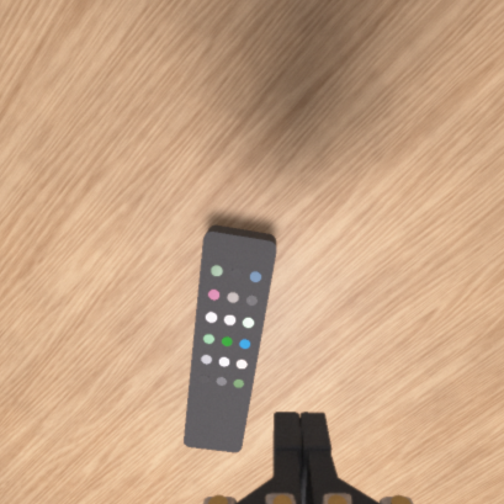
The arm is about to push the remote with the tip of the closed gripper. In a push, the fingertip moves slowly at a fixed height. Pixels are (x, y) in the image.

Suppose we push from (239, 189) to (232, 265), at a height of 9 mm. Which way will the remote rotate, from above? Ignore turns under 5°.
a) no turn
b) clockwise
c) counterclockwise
a
